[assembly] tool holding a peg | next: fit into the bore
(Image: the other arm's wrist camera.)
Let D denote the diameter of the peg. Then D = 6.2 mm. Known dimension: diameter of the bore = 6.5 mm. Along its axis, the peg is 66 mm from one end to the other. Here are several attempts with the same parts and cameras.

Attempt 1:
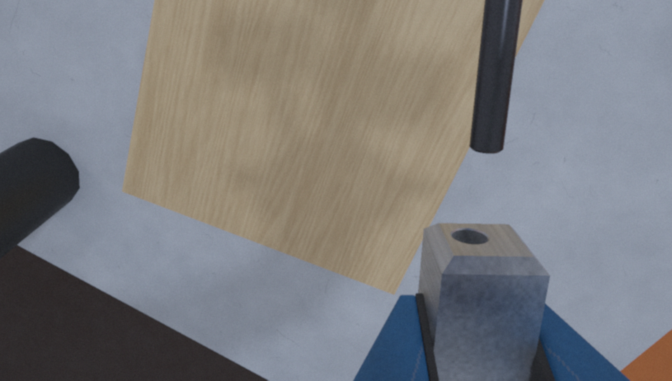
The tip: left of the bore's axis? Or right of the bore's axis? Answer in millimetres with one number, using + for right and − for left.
1

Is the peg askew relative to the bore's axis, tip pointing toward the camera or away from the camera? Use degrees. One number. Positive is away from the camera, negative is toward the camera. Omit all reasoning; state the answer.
0

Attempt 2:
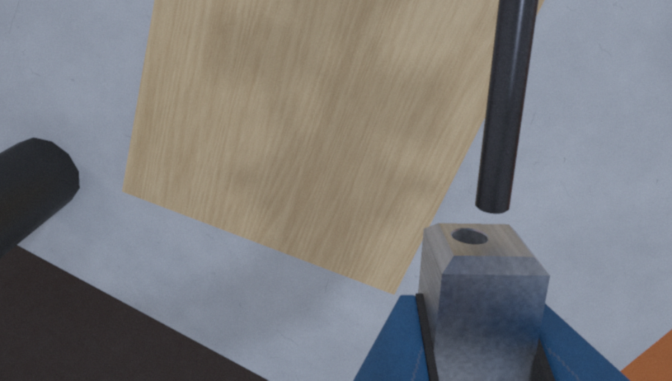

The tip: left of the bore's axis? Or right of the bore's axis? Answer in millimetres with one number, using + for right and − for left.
3

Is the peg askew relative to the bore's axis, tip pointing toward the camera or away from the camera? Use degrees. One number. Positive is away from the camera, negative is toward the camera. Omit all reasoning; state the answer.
-1

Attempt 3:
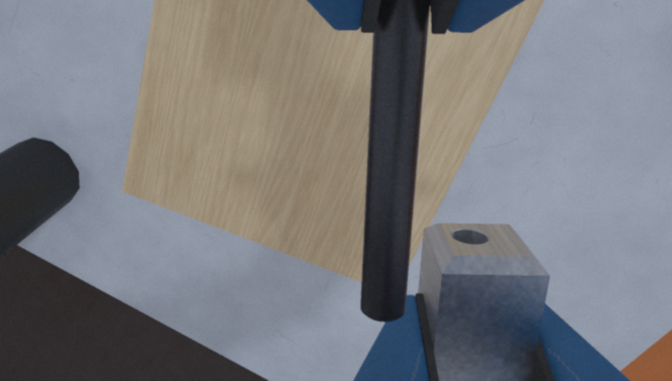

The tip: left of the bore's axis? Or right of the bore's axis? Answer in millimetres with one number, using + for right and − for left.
-12

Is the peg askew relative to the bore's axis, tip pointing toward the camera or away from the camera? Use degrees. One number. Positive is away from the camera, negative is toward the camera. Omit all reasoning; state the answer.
0

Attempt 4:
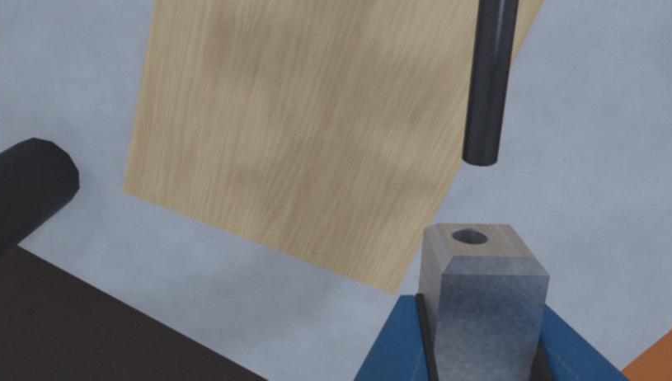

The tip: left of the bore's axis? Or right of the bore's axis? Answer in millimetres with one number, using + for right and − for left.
0

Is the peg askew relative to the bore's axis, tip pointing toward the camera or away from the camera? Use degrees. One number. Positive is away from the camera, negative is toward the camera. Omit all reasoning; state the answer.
0

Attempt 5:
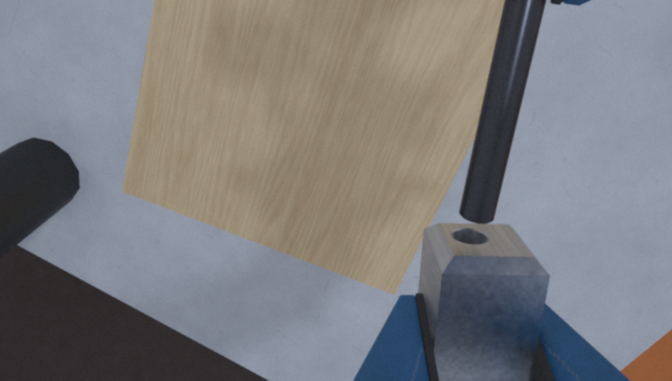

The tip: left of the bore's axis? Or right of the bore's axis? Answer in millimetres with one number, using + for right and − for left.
1

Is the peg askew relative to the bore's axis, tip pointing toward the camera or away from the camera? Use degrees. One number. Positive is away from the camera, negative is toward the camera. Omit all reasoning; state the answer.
-3

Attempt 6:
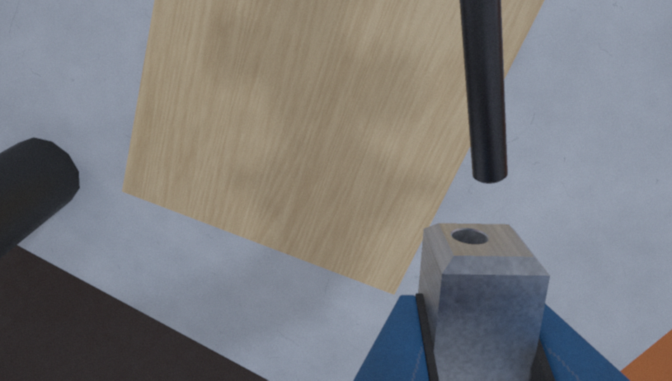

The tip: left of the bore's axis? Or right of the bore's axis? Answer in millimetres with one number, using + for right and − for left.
2

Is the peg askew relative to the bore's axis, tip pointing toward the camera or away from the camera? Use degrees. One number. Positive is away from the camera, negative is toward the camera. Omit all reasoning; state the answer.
12

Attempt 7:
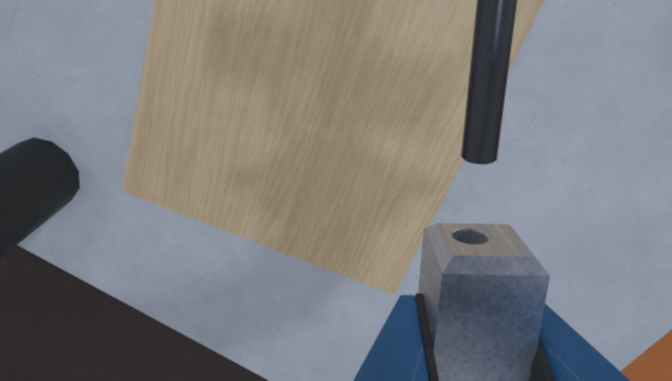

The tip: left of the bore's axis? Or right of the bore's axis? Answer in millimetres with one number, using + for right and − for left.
0

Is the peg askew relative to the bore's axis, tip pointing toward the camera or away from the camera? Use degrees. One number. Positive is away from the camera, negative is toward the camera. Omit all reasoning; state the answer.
0

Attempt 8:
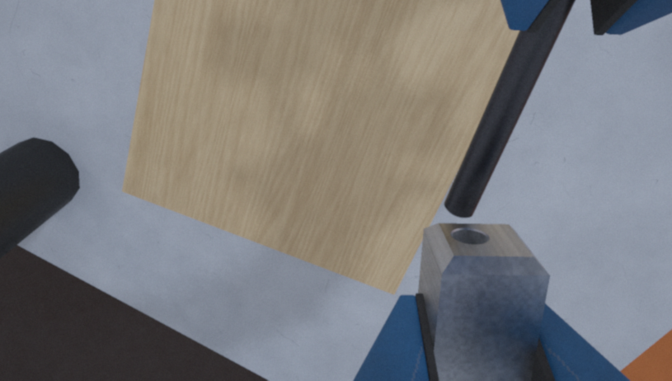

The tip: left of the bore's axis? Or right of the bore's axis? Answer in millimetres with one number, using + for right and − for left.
-3

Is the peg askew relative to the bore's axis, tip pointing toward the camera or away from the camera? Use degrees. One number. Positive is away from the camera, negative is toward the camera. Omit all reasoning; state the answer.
6
